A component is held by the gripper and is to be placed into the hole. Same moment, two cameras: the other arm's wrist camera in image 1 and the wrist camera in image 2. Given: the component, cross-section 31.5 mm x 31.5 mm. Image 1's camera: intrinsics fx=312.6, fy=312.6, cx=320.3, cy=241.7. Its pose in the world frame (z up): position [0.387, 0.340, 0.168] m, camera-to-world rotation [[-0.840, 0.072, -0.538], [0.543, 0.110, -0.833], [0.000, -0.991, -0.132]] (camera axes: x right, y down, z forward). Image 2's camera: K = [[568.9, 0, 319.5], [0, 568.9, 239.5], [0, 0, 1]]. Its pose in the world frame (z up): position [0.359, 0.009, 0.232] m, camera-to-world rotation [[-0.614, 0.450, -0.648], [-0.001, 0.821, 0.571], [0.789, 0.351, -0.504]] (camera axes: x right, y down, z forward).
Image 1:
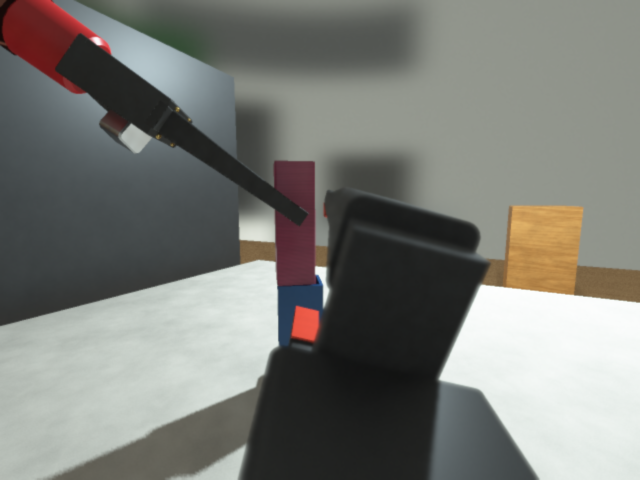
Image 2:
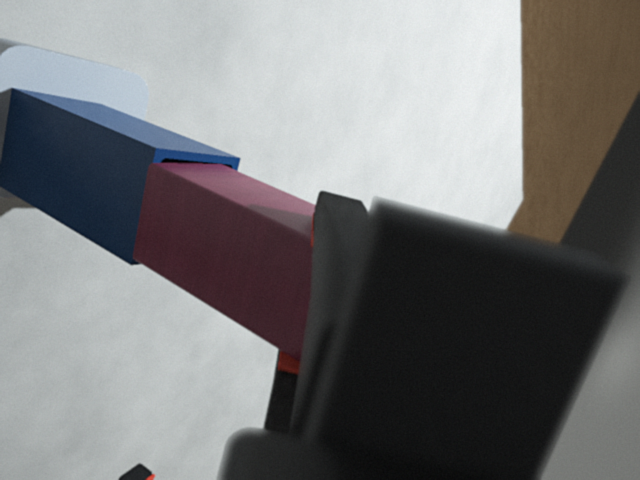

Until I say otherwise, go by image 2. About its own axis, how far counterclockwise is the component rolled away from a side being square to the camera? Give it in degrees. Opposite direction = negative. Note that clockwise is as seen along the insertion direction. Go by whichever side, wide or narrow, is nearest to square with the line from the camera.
+23
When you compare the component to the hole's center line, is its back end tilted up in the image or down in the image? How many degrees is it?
1° down
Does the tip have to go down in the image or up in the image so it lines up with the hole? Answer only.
Up
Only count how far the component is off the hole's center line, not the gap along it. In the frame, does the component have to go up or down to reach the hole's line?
It has to go up in the frame.
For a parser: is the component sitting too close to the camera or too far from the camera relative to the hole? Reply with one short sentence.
It is too close to the camera.
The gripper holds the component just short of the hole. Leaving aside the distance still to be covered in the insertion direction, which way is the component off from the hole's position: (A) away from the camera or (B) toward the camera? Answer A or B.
B
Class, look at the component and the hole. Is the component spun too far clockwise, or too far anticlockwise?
anticlockwise
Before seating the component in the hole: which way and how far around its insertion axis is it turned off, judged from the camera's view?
counterclockwise 3°
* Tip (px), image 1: (294, 279)
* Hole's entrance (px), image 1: (299, 280)
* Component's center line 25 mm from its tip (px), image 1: (294, 251)
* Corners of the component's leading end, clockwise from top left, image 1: (275, 276), (310, 274), (315, 284), (277, 286)
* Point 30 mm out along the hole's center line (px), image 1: (299, 245)
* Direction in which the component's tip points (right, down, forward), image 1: [0.00, 0.99, 0.15]
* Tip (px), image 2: (180, 210)
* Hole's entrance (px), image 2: (189, 208)
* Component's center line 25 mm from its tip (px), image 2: (235, 238)
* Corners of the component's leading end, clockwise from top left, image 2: (149, 162), (224, 164), (206, 249), (132, 260)
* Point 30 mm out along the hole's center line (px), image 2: (255, 240)
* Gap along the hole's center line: 0 mm
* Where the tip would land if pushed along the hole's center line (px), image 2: (179, 209)
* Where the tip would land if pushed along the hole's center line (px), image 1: (294, 280)
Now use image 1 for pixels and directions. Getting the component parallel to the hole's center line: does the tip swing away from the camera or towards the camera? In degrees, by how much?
1° towards
